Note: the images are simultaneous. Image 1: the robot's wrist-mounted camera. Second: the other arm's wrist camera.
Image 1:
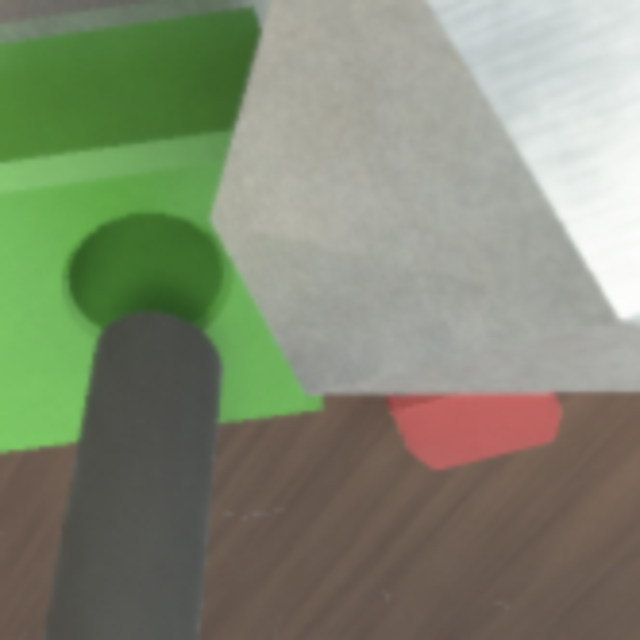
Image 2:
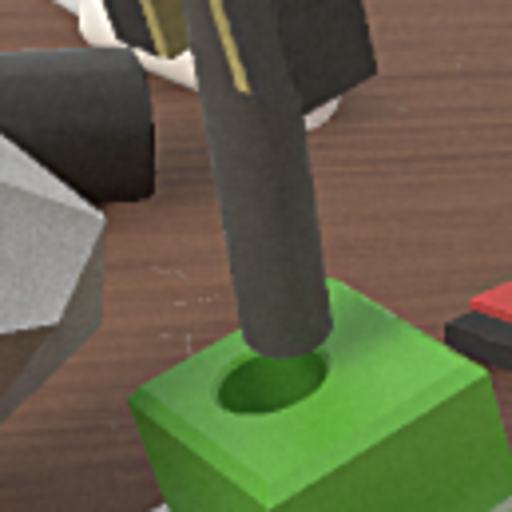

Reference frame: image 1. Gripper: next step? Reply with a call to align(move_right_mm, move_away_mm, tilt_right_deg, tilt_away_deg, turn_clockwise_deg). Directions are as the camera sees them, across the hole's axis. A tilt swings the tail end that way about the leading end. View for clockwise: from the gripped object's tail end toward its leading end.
align(0.3, -4.2, 13, -1, 0)
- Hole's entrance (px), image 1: (146, 282)
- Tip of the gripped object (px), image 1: (157, 362)
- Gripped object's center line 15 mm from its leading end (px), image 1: (139, 496)
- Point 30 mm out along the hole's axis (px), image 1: (194, 545)
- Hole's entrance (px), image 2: (271, 377)
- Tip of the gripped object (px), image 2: (287, 326)
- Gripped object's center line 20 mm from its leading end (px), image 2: (268, 210)
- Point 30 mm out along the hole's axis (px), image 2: (205, 182)
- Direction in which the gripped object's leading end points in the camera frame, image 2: [0.00, 0.74, 0.68]
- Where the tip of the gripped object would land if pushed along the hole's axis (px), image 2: (299, 361)
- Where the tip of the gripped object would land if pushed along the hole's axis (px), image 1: (150, 318)
